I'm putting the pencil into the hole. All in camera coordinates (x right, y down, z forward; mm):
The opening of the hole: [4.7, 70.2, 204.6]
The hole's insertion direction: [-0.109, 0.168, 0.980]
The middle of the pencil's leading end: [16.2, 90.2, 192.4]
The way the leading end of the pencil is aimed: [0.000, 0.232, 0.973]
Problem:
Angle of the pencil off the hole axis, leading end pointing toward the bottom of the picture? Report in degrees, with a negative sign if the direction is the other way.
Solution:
4
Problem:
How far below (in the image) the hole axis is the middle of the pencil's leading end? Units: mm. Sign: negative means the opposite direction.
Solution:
21.8
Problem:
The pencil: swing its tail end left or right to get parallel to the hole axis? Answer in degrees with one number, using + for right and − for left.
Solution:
6
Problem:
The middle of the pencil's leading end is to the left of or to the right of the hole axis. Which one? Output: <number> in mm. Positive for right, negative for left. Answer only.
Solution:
10.5
